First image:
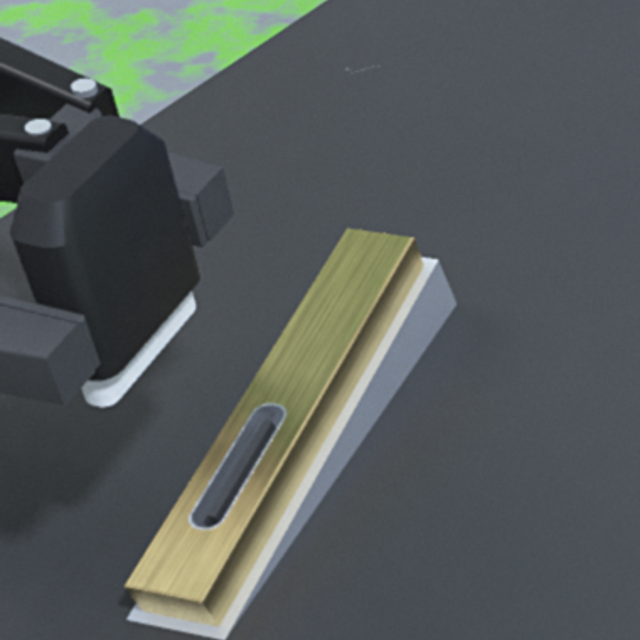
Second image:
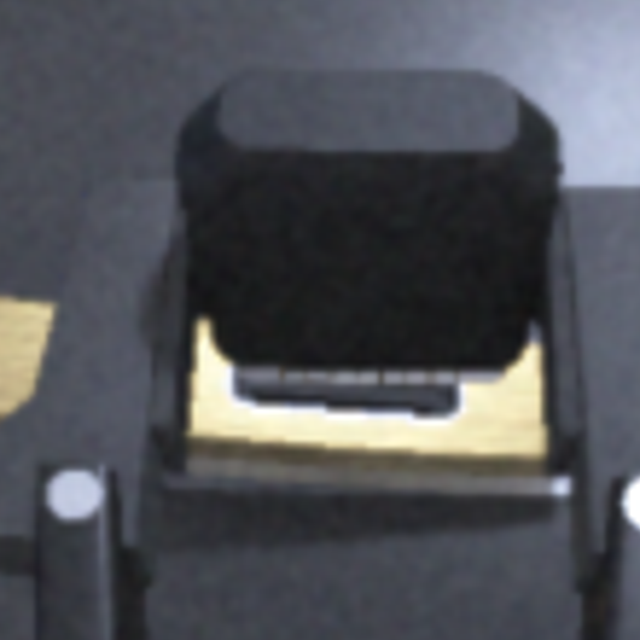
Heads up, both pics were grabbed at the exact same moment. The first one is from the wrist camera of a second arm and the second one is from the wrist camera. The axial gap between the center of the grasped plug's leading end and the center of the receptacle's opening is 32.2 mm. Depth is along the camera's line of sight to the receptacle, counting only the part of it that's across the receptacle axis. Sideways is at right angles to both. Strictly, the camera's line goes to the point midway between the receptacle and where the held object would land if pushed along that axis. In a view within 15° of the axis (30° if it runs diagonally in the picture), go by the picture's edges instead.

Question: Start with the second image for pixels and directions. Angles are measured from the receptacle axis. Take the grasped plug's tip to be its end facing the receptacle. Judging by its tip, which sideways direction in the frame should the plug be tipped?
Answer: Left
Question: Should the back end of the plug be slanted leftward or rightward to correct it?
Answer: It should be slanted rightward.
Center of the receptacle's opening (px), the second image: (346, 389)
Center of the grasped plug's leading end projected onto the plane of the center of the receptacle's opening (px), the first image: (205, 454)
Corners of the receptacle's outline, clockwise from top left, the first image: (259, 403), (288, 408), (216, 530), (186, 524)
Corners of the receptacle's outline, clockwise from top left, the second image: (231, 357), (461, 374), (461, 420), (227, 403)
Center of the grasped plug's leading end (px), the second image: (369, 359)
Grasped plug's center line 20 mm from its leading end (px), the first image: (116, 269)
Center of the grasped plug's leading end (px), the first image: (142, 351)
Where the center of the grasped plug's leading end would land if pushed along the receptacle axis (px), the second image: (337, 445)
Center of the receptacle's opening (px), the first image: (238, 464)
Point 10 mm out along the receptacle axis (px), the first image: (220, 434)
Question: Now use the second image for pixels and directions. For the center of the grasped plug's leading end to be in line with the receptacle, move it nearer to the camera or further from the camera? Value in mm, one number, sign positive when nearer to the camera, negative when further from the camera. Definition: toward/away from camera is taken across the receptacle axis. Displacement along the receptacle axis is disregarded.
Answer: -8.1
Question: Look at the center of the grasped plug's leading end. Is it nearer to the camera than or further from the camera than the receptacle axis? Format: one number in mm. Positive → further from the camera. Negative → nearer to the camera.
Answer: -8.1
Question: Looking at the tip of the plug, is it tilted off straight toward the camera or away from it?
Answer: Toward
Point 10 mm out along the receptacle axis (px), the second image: (355, 363)
